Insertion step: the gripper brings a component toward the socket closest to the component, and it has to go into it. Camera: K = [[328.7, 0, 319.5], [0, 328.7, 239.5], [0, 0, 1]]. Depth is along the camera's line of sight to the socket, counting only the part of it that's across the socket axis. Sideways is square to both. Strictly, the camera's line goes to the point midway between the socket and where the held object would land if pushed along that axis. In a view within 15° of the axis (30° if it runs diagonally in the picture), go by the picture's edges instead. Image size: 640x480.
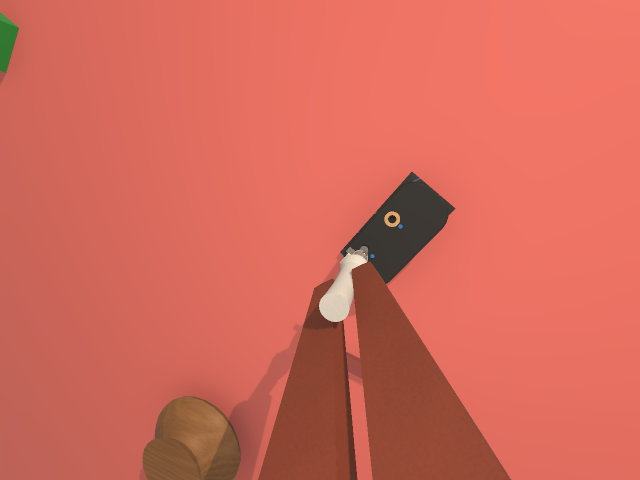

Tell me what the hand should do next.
It's lined up and straight, so guide it straight in.
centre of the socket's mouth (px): x=364, y=249
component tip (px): x=364, y=249
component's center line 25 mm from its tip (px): x=357, y=263
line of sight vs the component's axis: 15°
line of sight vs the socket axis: 15°
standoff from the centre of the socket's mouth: 2 mm
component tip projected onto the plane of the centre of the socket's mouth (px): x=364, y=249
